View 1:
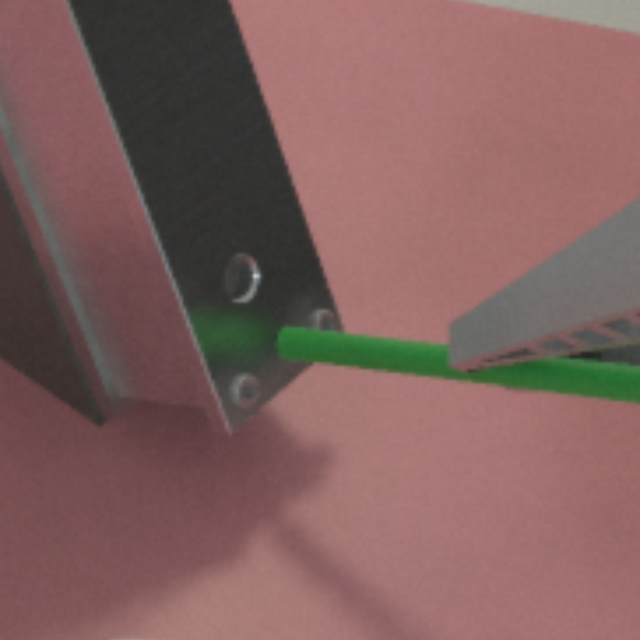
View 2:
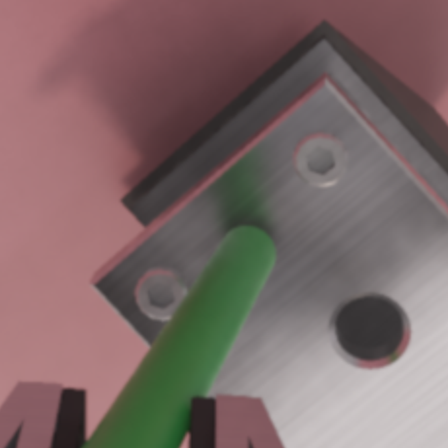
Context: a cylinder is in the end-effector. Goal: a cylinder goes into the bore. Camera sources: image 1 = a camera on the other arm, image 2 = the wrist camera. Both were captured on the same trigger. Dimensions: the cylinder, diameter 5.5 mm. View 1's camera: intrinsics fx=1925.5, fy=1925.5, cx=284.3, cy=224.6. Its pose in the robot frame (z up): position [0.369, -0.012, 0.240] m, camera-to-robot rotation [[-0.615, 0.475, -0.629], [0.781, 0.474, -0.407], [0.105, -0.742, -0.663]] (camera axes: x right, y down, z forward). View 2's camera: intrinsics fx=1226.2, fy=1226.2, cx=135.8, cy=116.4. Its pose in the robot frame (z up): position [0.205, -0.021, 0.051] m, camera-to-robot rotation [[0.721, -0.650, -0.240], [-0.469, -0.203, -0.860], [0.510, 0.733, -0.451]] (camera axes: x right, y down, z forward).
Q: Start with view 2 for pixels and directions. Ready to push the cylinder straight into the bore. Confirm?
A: No. Swing the cylinder's back end 7.0° right, pivoting on its leading end. Shift the cylinder 1.21 cm right and 0.82 cm farther from the camera. Then slide it straight in.

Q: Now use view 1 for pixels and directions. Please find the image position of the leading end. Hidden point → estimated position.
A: (286, 342)

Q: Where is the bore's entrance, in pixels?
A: (241, 278)

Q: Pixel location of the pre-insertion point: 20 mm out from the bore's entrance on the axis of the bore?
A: (331, 284)

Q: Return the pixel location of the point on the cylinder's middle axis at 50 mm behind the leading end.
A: (550, 374)

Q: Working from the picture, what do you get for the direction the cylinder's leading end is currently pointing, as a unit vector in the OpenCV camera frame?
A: [-0.80, -0.06, 0.60]

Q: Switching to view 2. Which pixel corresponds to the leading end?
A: (248, 252)

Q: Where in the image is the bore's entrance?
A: (369, 331)

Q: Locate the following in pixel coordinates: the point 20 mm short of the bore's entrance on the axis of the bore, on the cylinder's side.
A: (379, 418)

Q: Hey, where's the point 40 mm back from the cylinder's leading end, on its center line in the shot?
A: (144, 428)

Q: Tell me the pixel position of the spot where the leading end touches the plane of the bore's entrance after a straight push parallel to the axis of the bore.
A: (248, 248)

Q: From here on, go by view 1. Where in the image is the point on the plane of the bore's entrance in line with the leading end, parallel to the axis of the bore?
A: (280, 341)

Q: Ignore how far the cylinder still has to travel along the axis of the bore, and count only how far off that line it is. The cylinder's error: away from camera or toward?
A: Away from the camera.

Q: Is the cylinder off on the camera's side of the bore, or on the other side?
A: the other side

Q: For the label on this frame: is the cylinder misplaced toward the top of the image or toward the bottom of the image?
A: Bottom

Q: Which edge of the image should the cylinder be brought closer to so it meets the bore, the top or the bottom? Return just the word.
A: top
